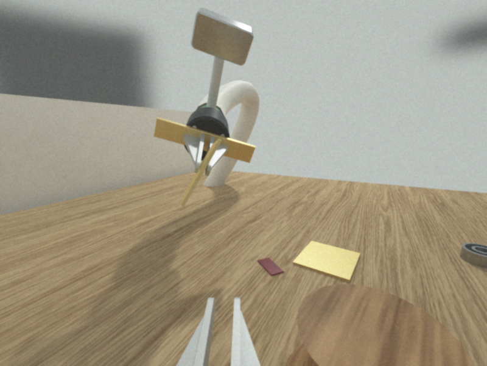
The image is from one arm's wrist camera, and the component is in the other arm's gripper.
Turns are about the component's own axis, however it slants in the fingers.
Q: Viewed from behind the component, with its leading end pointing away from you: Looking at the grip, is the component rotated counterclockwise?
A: yes
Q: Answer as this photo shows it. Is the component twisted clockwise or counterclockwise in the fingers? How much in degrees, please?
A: 16° clockwise
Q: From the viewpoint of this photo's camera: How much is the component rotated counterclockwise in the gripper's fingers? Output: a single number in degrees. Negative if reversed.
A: -16
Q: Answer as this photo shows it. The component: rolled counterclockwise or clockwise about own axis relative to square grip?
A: clockwise
